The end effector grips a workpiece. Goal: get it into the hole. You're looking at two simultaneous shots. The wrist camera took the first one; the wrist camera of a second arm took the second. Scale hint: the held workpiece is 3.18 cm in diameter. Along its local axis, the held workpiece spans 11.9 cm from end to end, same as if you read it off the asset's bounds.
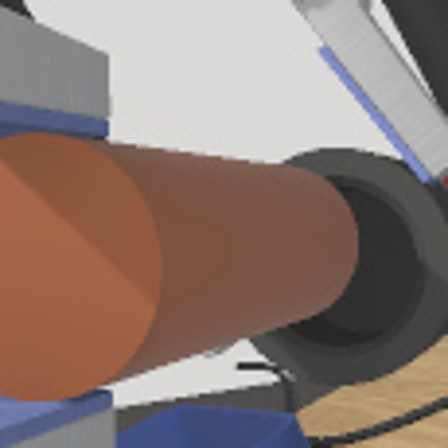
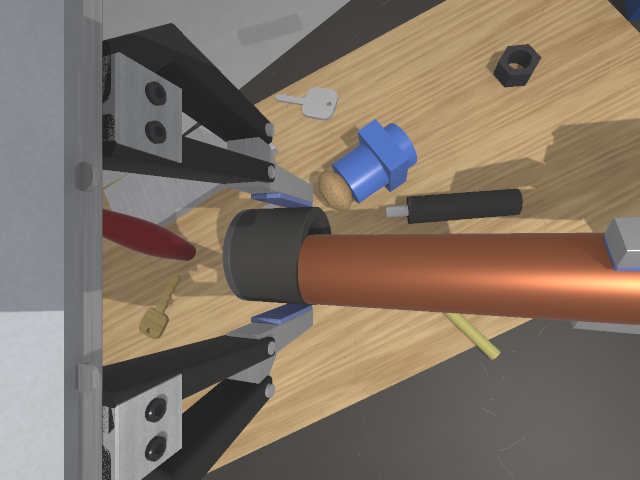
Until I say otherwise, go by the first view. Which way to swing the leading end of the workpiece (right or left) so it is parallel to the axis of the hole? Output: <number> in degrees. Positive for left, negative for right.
0

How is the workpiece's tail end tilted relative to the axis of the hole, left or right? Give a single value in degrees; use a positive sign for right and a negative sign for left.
0

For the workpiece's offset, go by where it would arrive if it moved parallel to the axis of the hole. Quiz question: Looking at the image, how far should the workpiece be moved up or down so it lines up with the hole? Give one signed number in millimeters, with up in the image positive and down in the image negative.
-4.5 mm

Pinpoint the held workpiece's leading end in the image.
(281, 243)

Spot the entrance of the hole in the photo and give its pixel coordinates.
(335, 266)

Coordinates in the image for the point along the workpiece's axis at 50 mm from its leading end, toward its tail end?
(208, 250)

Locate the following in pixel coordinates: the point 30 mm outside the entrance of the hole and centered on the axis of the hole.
(300, 273)

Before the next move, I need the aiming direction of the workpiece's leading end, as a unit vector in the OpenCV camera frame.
[0.32, 0.01, 0.95]

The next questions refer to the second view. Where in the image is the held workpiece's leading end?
(311, 269)

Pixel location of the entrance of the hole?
(318, 255)

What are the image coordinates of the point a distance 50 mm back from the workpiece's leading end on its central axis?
(424, 272)

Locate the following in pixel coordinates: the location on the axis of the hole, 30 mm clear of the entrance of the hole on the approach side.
(379, 256)

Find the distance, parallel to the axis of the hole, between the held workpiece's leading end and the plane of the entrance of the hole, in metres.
0.0002 m

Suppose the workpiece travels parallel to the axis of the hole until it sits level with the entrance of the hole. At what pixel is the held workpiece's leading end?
(311, 269)

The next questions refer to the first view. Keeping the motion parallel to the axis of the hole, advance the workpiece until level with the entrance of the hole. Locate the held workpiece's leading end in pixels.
(281, 243)

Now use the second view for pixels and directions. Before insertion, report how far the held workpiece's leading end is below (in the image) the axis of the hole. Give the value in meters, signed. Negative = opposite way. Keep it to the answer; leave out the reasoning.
0.0065

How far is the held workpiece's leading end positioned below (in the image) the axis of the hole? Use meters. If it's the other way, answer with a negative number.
0.0065

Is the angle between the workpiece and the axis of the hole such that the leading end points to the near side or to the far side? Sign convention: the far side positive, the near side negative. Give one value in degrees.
0
